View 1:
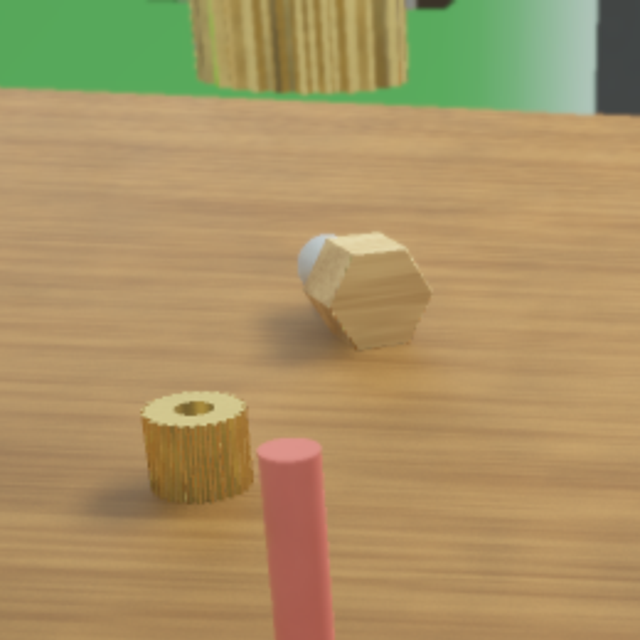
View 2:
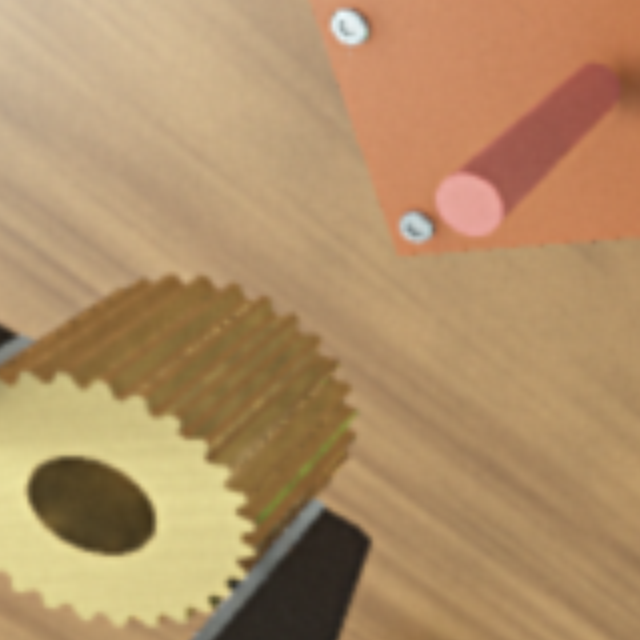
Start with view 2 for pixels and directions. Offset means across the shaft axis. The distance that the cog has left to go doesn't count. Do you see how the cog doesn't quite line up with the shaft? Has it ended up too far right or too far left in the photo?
It's ended up too far left.
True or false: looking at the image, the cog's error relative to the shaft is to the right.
False
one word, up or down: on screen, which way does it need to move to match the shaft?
up
